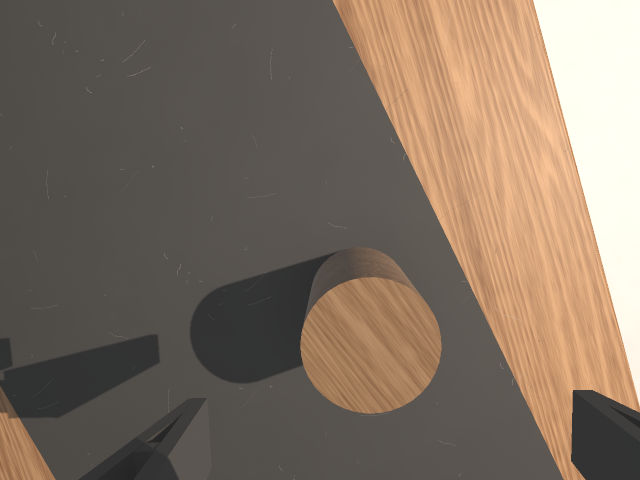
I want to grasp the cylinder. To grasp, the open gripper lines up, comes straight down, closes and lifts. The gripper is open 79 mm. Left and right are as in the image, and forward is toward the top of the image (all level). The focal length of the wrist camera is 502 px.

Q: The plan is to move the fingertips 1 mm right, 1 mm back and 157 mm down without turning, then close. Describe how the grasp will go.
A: It's held firmly, and lifts cleanly.
